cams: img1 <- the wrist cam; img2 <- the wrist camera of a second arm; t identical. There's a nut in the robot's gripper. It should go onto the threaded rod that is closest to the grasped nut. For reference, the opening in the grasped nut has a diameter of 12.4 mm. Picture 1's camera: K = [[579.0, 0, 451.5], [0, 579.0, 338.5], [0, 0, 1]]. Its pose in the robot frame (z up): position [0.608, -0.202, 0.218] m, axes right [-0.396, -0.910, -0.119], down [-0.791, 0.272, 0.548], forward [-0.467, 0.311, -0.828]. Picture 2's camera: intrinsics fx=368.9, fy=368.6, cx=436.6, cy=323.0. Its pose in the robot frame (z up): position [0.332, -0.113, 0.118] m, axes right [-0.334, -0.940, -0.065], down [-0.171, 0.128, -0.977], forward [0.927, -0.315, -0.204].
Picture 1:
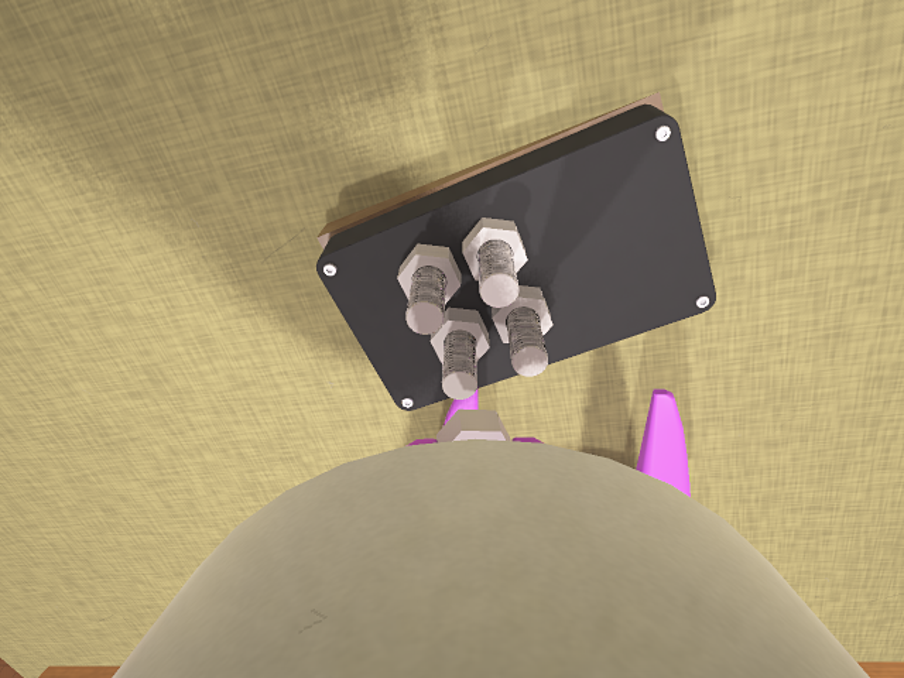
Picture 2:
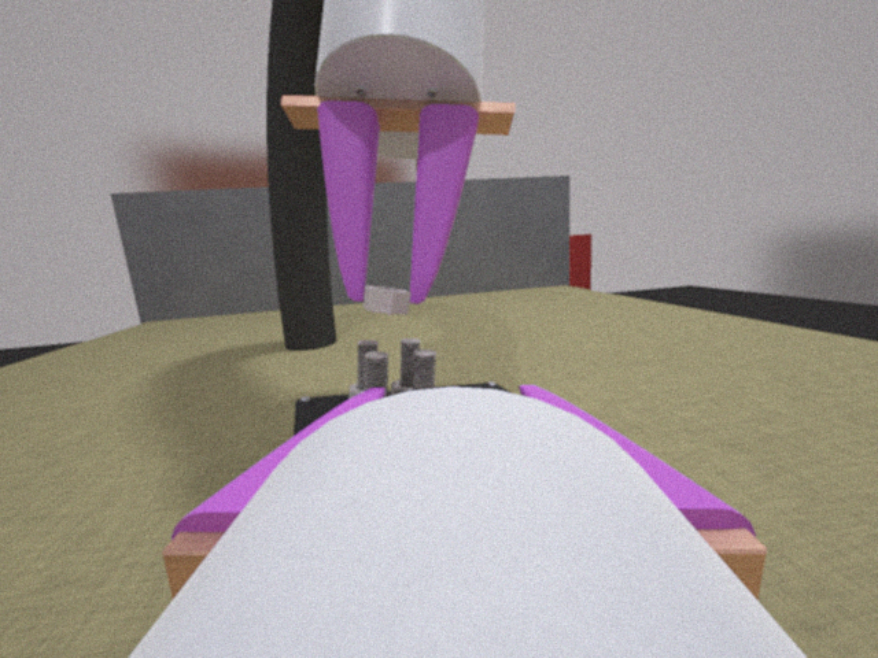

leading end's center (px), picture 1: [473, 434]
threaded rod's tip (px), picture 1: [459, 386]
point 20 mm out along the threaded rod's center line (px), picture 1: [459, 425]
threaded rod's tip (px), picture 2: [376, 354]
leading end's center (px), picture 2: [385, 310]
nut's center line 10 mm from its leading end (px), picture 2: [387, 289]
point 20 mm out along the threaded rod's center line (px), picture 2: [377, 313]
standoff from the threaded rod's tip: 21.9 mm
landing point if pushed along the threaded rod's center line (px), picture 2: [384, 355]
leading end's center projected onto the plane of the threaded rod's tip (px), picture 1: [472, 391]

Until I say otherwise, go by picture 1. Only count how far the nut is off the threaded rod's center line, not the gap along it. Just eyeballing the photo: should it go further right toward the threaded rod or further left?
It should go further left.

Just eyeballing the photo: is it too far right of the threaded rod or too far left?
It's too far right.

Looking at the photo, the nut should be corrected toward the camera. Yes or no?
Yes

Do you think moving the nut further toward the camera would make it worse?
No

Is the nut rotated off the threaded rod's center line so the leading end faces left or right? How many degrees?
left, 6.0 degrees

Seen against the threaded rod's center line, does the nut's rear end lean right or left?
right

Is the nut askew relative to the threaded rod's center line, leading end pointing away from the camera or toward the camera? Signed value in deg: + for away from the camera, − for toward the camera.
1.0
